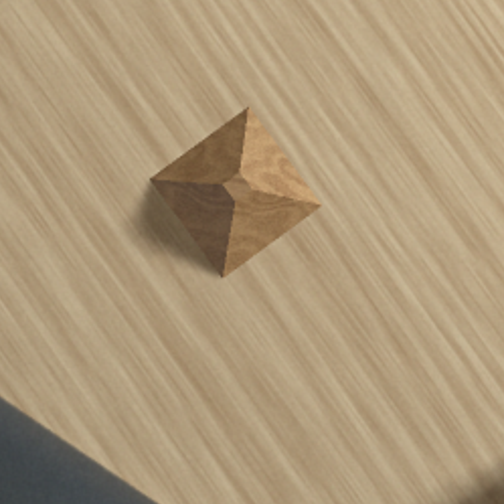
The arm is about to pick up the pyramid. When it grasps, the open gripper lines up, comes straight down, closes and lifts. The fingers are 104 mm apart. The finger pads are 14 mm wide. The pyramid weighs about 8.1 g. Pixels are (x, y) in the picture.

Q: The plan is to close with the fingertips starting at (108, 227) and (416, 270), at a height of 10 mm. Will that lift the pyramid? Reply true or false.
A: false
